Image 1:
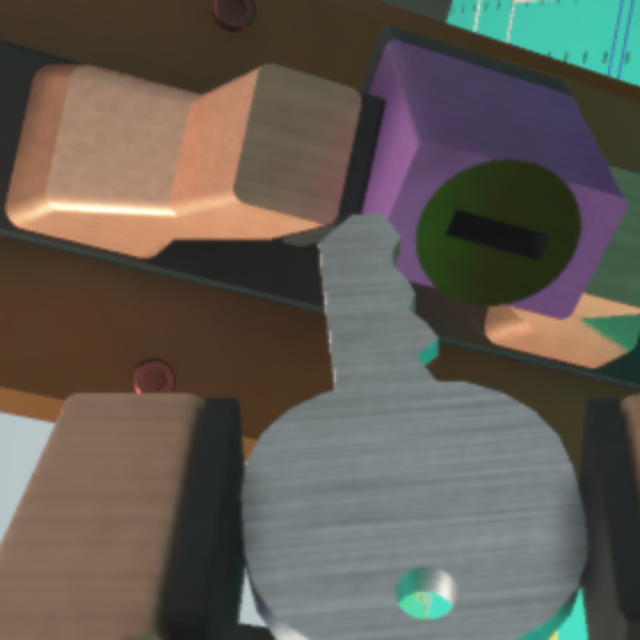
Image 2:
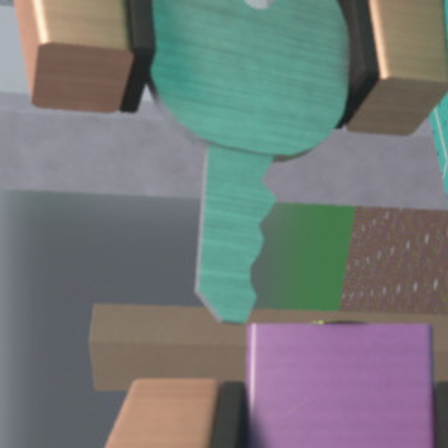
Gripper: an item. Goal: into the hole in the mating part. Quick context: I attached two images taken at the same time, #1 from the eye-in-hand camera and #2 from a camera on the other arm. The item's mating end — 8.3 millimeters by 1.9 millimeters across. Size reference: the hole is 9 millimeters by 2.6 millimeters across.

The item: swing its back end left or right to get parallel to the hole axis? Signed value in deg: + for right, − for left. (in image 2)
-3
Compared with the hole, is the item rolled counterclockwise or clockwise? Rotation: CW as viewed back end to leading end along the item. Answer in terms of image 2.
Counterclockwise
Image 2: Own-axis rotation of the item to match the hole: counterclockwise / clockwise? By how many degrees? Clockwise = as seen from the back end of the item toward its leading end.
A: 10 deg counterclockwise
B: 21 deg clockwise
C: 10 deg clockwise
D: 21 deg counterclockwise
B
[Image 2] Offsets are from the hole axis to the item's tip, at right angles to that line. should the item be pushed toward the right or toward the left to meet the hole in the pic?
toward the right
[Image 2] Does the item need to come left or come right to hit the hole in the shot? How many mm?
Right, 11.8 mm
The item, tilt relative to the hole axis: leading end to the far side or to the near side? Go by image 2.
Far side
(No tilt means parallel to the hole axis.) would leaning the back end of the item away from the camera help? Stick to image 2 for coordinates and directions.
yes
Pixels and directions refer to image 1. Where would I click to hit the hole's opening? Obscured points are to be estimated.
(498, 235)
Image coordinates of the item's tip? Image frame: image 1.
(367, 222)
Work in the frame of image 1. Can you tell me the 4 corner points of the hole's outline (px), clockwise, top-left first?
(455, 208), (552, 235), (540, 260), (444, 234)
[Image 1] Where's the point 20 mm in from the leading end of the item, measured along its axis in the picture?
(396, 408)
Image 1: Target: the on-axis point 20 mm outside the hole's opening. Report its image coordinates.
(549, 373)
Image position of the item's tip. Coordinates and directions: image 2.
(232, 322)
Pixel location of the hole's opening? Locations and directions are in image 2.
(340, 344)
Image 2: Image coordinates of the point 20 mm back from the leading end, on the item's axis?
(244, 144)
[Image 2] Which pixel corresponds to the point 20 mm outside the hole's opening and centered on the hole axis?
(340, 180)
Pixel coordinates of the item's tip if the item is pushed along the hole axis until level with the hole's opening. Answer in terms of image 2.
(231, 341)
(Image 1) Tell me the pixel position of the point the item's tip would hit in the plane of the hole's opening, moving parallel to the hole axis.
(364, 209)
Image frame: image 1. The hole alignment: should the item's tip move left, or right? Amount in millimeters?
Right, 10.1 mm
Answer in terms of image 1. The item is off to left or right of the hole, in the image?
Left
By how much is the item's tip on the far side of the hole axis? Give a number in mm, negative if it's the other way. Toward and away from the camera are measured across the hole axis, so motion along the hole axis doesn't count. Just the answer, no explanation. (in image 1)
-6.1
